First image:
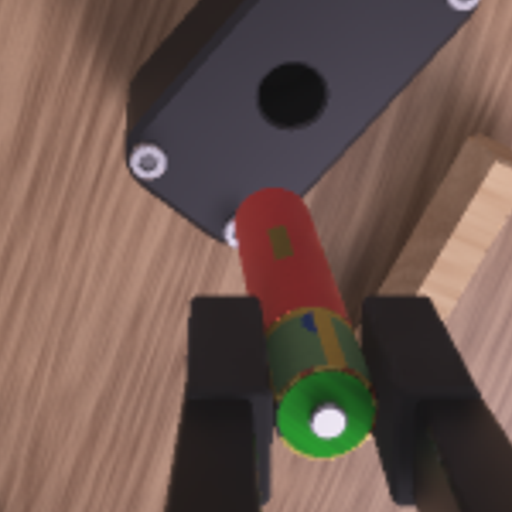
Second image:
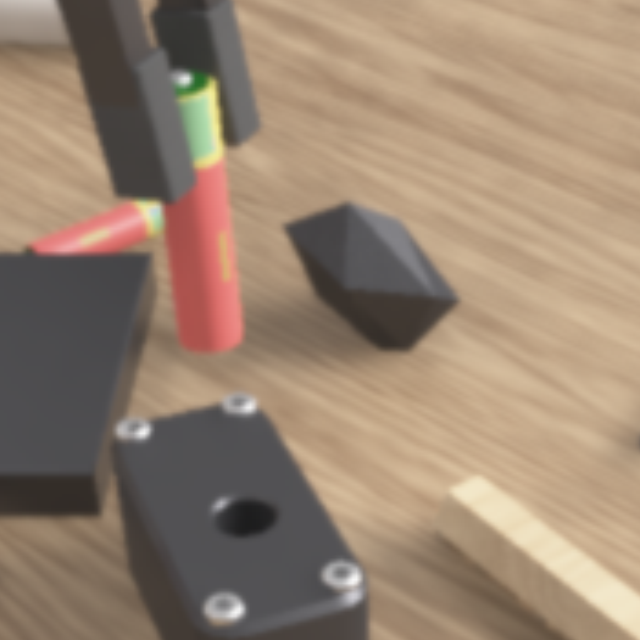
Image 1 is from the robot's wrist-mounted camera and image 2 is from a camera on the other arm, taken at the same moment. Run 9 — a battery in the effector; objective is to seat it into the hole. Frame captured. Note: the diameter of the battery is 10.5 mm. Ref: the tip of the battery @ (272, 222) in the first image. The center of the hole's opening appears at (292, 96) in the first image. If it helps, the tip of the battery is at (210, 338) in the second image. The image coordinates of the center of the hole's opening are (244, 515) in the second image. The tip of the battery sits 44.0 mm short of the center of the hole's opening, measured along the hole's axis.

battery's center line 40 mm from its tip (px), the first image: (319, 391)
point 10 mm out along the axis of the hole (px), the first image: (299, 116)
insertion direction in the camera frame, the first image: [-0.08, -0.28, 0.96]
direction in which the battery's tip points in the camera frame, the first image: [-0.09, -0.25, 0.96]
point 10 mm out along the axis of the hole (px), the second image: (240, 472)
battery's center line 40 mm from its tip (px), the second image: (182, 109)
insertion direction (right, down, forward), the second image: [0.01, 0.76, 0.65]
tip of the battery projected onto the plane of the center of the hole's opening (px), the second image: (232, 543)
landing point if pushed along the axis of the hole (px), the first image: (244, 109)
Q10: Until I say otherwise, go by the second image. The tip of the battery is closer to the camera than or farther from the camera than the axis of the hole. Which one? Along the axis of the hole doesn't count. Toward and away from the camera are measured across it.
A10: closer
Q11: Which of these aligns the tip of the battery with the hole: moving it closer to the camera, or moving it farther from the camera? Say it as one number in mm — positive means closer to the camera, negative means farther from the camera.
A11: -8.2
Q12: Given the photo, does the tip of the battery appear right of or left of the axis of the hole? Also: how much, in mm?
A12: left, 2.8 mm
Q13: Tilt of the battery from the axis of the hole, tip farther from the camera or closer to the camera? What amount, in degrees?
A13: closer, 1.4°
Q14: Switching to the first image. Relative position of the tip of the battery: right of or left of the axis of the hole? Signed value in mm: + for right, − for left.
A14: -8.7
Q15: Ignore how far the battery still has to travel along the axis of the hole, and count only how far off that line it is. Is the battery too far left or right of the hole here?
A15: left
